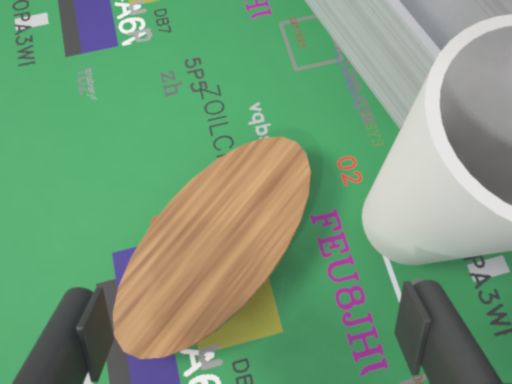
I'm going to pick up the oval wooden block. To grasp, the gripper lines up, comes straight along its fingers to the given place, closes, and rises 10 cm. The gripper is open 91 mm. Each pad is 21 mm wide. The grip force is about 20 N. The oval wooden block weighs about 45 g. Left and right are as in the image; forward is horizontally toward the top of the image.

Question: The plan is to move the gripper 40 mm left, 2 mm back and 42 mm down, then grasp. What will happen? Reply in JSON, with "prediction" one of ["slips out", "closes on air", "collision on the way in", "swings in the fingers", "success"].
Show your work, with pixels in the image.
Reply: Open fingertips: [45, 323] and [268, 318]
Their height above the table: 12 mm
Way in: clear.
The fingers overlap it by 13 mm from their tips.
They meet a corner or a slope.
That's too steep for friction to hold.
Answer: {"prediction": "slips out"}
